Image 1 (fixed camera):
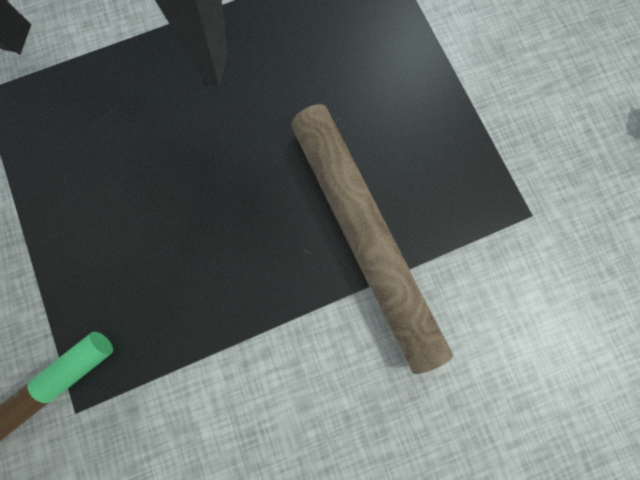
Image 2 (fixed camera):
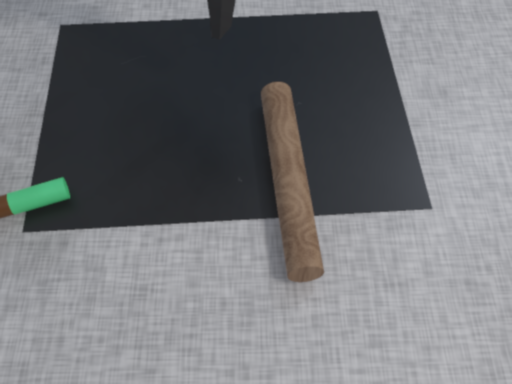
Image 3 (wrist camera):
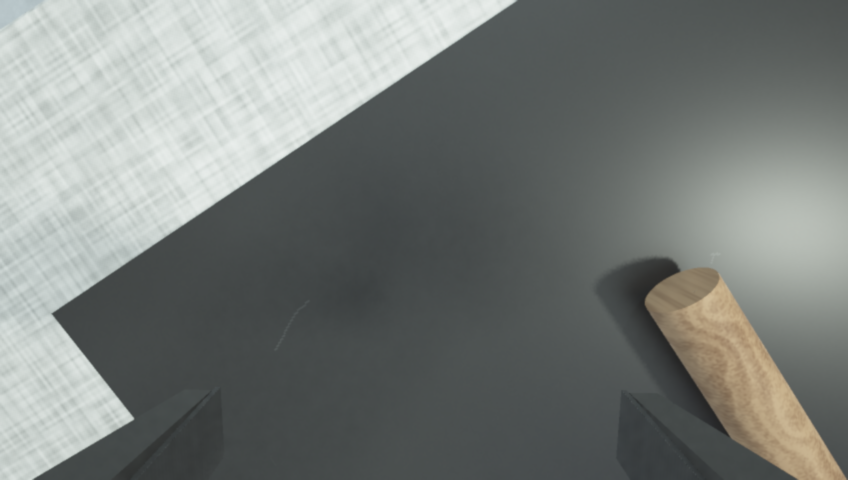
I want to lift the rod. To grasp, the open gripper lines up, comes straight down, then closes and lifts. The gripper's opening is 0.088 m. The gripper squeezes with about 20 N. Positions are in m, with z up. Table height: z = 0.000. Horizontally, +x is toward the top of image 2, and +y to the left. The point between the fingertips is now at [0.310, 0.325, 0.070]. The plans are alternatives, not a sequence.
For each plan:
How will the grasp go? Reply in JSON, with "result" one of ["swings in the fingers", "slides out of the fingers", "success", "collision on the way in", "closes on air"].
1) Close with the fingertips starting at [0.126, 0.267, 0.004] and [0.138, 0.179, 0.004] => {"result": "success"}
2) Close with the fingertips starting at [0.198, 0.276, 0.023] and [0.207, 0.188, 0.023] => {"result": "slides out of the fingers"}
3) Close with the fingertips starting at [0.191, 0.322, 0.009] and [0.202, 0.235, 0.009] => {"result": "collision on the way in"}
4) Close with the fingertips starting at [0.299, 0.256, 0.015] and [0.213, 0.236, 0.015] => {"result": "collision on the way in"}
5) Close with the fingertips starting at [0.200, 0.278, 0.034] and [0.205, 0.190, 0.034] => {"result": "closes on air"}
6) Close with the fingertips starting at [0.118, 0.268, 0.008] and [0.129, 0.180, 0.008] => {"result": "success"}
